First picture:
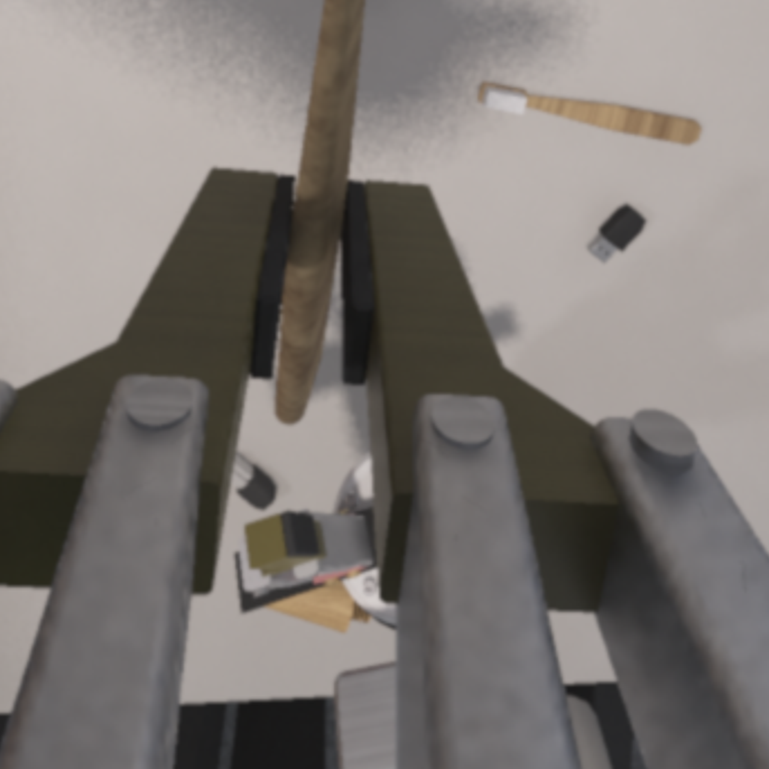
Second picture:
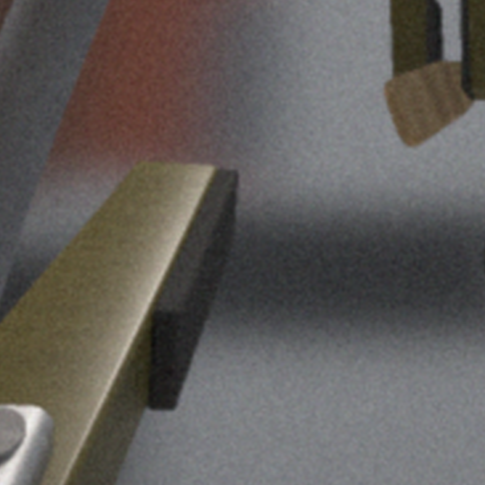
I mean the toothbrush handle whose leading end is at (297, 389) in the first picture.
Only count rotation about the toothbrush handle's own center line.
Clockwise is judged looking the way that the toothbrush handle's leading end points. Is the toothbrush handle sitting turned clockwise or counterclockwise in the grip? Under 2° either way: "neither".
clockwise
